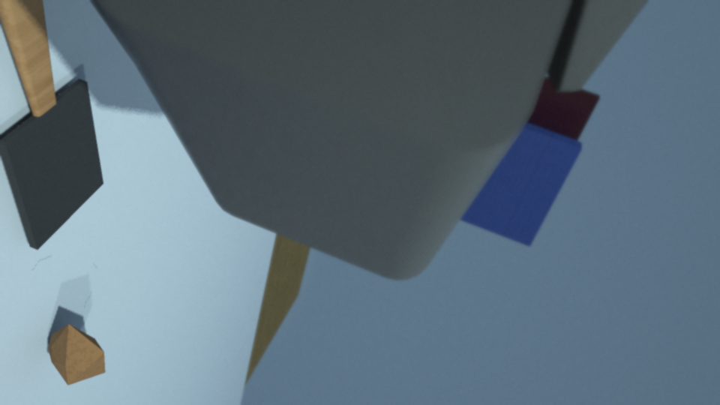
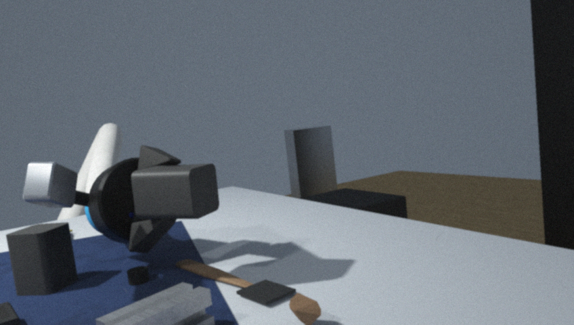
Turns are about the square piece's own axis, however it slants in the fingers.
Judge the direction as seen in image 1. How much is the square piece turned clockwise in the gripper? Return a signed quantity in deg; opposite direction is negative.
22
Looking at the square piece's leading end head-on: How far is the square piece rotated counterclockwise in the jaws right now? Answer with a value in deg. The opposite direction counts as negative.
22
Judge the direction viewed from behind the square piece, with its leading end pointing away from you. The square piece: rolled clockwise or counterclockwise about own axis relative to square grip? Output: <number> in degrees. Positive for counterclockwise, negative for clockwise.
-22
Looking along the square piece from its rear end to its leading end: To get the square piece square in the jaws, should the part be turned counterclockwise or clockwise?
counterclockwise
